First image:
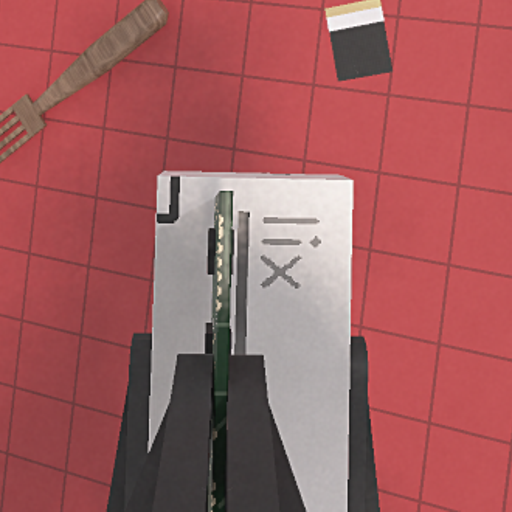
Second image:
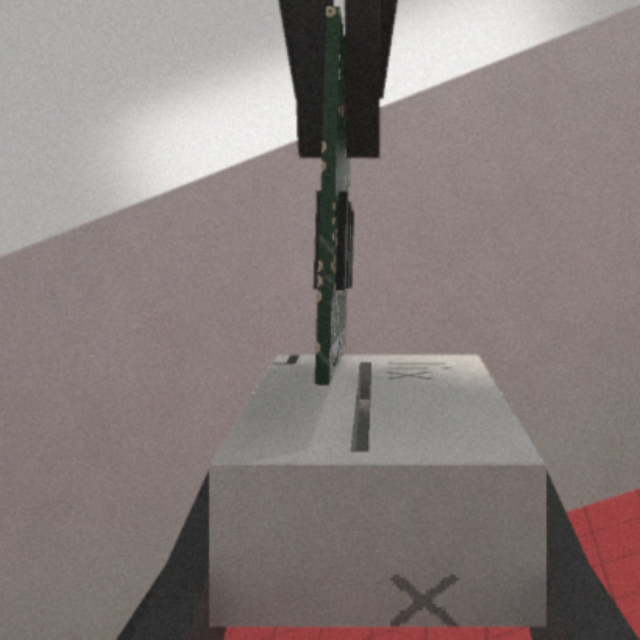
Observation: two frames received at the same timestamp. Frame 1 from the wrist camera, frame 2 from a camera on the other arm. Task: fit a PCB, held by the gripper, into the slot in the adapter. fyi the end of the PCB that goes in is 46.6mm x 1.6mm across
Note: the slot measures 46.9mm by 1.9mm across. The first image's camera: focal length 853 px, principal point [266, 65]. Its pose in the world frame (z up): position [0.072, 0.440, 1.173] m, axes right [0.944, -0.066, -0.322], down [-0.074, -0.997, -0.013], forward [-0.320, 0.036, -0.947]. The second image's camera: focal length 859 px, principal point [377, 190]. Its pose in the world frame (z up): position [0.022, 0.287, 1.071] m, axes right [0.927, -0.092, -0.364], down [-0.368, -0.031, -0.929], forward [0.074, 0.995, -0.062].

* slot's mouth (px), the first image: [240, 353]
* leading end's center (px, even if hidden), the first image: [215, 342]
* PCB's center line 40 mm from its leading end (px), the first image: [220, 394]
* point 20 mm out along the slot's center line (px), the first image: [242, 390]
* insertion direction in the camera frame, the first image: [-0.05, 0.07, 1.00]
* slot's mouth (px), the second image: [363, 397]
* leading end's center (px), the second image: [332, 364]
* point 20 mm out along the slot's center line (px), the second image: [363, 243]
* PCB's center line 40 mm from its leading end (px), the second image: [341, 69]
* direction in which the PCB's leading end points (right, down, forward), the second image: [-0.03, 0.99, -0.10]
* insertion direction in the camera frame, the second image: [0.00, 1.00, 0.00]
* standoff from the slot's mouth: 3.8 mm
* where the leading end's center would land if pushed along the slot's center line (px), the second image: [332, 392]
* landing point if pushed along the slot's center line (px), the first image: [215, 337]
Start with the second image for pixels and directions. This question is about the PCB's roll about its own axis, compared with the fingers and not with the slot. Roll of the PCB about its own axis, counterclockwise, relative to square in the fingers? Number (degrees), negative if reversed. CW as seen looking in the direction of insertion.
0
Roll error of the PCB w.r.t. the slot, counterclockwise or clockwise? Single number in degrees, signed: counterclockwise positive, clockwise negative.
0
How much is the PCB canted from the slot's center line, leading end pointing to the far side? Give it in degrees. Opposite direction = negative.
-6
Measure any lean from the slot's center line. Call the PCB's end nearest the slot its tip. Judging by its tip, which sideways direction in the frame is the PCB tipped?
Left
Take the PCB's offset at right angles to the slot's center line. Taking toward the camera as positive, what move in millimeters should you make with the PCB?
2.8 mm
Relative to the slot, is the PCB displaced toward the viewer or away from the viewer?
Away from the viewer
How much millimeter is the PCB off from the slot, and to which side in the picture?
4.0 mm to the left
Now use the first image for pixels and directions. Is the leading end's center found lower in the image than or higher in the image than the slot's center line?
higher
